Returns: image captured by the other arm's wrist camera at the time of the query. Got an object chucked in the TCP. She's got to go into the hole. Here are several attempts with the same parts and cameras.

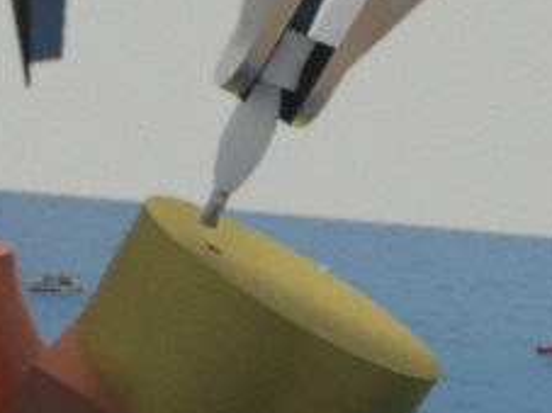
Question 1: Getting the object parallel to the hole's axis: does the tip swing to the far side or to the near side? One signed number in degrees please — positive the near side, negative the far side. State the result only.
2
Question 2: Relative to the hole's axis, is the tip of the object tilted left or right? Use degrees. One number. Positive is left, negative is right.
-6

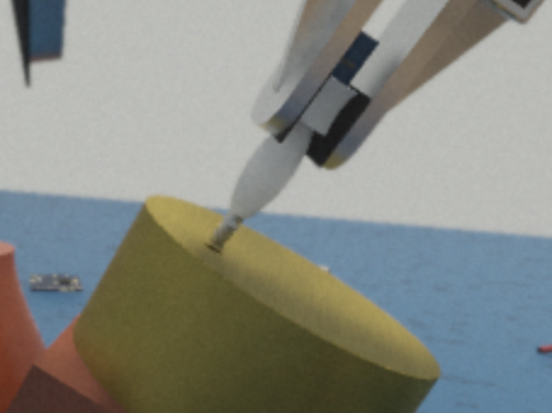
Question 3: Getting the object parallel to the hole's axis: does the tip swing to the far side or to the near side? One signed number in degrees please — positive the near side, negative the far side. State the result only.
1
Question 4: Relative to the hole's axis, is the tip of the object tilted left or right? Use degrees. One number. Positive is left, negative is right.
5
